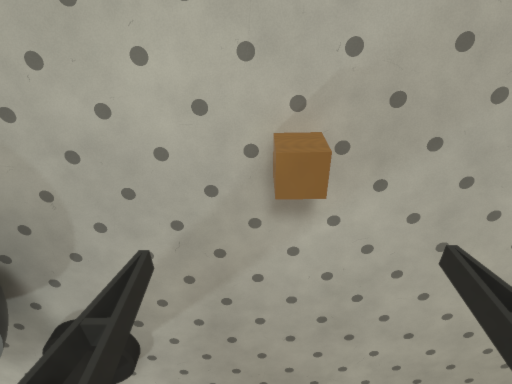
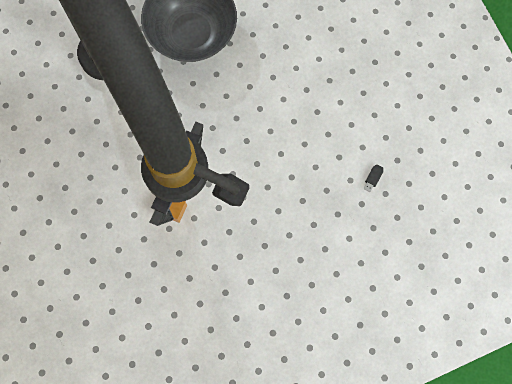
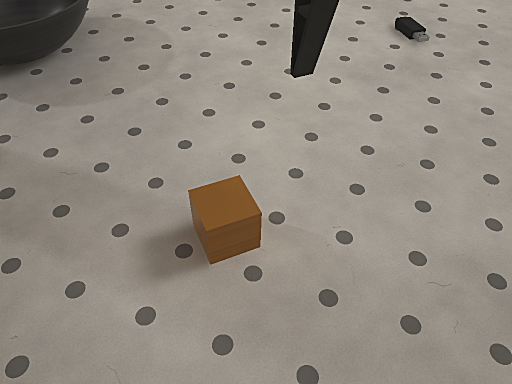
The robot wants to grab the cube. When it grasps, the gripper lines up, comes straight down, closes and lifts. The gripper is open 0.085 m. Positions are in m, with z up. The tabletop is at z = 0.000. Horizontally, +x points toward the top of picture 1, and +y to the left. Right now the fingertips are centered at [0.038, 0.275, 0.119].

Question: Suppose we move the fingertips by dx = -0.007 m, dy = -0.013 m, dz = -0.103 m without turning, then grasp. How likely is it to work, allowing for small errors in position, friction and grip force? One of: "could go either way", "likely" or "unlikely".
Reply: likely

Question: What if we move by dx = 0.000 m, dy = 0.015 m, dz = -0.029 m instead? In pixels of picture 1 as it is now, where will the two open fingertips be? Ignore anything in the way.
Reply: [134, 204] and [360, 200]
